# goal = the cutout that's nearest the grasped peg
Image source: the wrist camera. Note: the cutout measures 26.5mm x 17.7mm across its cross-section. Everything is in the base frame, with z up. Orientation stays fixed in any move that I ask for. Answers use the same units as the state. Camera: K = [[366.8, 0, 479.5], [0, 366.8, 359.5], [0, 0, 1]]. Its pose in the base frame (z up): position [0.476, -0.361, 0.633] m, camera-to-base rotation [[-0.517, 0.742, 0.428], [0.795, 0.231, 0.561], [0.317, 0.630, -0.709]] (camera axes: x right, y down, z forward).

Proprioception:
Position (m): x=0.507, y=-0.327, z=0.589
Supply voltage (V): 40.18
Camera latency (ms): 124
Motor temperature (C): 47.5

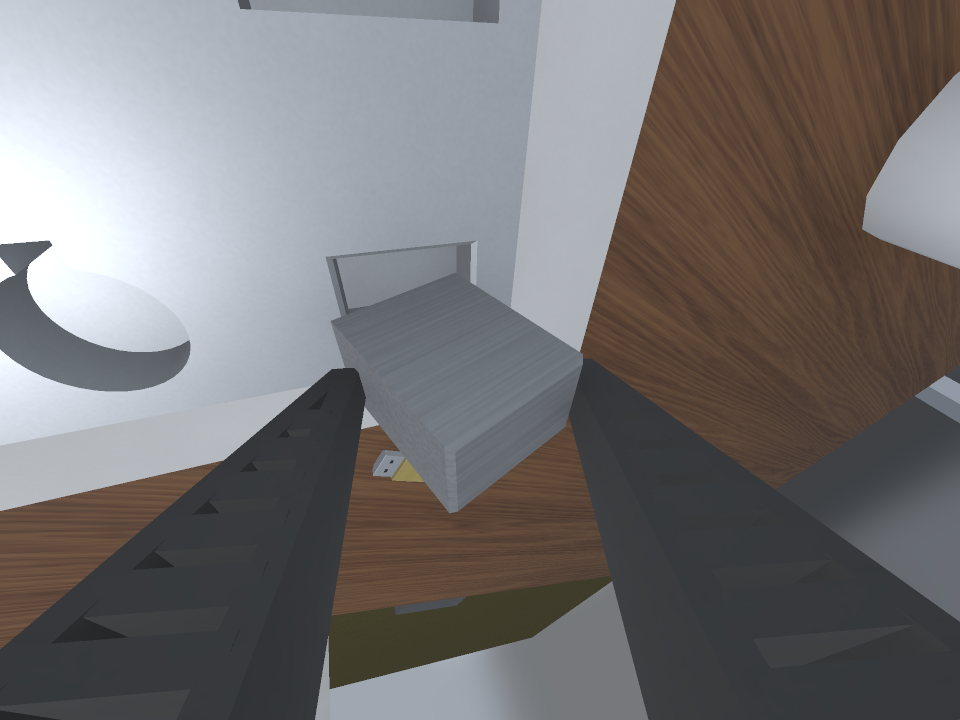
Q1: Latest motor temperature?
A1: 47.5 C
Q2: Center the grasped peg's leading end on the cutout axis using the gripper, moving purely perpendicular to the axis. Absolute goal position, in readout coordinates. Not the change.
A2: x=0.503, y=-0.326, z=0.589
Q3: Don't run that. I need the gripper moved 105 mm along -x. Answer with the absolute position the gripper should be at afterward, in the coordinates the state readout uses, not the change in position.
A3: x=0.402, y=-0.327, z=0.589
